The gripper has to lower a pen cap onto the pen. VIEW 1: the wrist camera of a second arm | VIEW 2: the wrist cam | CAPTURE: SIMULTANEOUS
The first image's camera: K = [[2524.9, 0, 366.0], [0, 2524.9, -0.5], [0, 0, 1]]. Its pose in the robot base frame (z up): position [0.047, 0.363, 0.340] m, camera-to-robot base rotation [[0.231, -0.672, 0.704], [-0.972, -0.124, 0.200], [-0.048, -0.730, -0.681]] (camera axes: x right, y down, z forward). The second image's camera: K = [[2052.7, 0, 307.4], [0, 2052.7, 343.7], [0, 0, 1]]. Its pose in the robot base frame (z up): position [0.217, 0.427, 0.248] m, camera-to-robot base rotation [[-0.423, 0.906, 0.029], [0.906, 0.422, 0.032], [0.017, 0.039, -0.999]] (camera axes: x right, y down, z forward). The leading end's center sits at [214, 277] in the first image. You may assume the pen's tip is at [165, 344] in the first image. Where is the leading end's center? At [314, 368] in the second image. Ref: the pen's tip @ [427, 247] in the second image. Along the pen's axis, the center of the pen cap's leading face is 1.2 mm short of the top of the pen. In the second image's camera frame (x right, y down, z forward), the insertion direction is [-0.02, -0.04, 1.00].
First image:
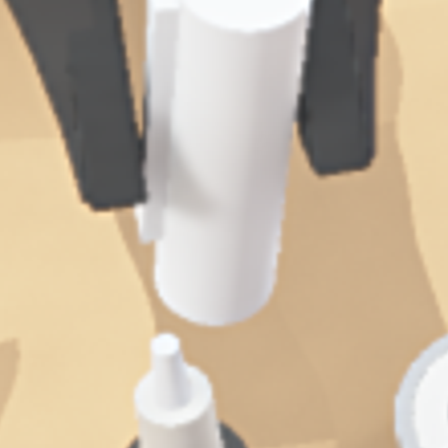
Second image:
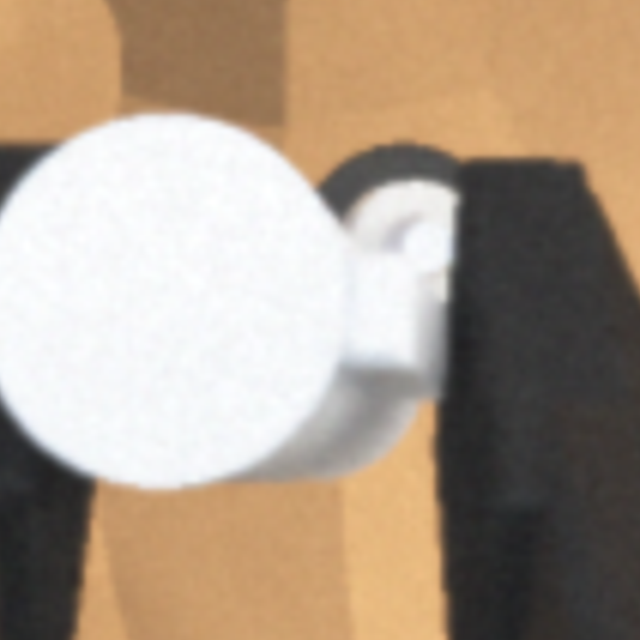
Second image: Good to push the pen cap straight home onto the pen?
Not yet. Tilt the pen cap's rear end 8 deg right and 6 deg down in the image, pivoting on its leading end. Shift the pen cap 0.68 cm right and 0.72 cm up in the image. Then push it straight on.
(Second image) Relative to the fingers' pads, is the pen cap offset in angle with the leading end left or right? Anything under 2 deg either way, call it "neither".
Right
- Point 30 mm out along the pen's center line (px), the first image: [135, 157]
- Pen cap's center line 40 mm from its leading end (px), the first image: [238, 40]
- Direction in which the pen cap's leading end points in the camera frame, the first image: [-0.10, 0.68, 0.73]
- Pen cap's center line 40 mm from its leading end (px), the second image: [203, 318]
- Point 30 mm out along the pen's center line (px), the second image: [476, 242]
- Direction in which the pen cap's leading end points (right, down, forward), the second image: [0.12, 0.06, 0.99]
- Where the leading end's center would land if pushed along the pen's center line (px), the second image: [314, 367]
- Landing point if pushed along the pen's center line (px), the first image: [215, 284]
